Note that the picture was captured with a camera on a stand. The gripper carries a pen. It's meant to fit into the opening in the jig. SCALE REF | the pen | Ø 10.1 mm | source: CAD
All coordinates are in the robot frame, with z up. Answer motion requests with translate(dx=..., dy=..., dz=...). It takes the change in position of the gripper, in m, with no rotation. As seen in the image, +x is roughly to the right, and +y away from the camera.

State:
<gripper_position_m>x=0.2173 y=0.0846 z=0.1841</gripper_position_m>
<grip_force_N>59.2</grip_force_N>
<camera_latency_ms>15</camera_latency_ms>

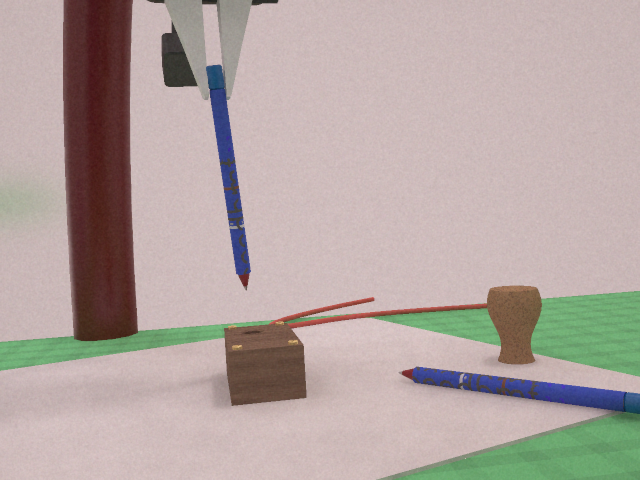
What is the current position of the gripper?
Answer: x=0.2173 y=0.0846 z=0.1841

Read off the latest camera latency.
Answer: 15 ms

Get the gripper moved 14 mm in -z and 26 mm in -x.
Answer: translate(dx=-0.0260, dy=0.0000, dz=-0.0140)
